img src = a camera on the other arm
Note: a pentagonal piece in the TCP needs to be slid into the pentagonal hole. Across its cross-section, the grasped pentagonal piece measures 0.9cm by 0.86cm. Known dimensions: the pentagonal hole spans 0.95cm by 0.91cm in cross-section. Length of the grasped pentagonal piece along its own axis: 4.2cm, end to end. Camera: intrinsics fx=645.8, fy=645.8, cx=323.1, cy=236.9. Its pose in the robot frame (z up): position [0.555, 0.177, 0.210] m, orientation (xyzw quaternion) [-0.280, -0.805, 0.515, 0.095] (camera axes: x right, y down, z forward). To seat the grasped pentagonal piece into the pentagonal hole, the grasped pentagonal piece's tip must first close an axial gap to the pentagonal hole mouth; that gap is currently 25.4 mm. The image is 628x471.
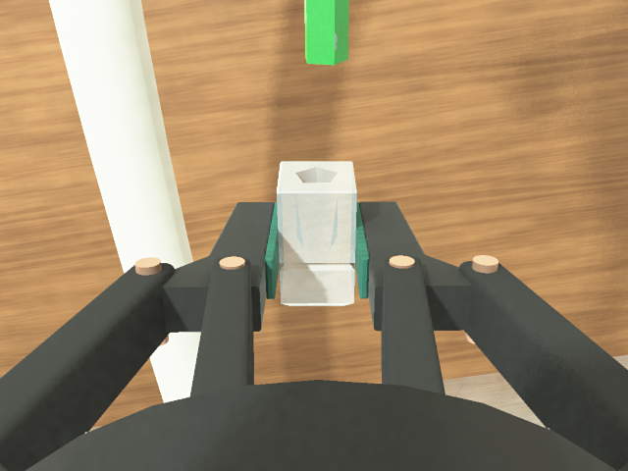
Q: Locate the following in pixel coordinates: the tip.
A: (324, 59)
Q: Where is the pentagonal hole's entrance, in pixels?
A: (316, 175)
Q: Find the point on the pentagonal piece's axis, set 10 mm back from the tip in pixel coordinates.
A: (324, 8)
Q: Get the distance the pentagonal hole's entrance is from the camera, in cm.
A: 14.4 cm
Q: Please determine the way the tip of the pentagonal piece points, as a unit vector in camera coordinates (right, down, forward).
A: [0.00, 0.87, 0.48]
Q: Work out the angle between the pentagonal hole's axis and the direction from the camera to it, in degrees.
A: 67°
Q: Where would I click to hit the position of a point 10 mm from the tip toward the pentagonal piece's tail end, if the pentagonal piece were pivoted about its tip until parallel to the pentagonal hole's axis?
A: (325, 8)
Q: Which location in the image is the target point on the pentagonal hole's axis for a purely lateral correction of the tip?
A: (316, 59)
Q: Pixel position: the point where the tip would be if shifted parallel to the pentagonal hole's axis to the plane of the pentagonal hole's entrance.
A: (324, 175)
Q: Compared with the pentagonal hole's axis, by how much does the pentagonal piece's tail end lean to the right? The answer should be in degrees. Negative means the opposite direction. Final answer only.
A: 0
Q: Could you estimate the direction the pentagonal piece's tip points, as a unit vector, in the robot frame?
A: [0.09, -0.10, -0.99]
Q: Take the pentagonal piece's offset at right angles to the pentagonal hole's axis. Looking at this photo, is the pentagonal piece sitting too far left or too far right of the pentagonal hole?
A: It's sitting too far right.
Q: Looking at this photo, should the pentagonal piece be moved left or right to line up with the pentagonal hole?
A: It should be moved left.
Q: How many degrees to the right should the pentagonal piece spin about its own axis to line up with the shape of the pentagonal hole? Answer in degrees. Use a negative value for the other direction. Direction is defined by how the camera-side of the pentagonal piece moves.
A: 14
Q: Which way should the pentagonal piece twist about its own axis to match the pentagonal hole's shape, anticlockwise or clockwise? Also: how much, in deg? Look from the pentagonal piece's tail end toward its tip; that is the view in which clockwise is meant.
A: Anticlockwise, 14°
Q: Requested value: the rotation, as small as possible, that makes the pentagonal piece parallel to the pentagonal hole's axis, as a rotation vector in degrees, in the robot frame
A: [0, 0, 0]
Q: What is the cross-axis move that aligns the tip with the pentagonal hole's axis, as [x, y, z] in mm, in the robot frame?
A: [1.5, -1.0, 0.2]
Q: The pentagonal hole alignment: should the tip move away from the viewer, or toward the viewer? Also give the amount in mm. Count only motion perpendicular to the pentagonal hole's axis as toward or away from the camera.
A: 0.0 mm
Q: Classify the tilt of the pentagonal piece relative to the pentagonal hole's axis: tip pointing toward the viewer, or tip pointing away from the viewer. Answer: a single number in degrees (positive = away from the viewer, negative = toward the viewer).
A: 1
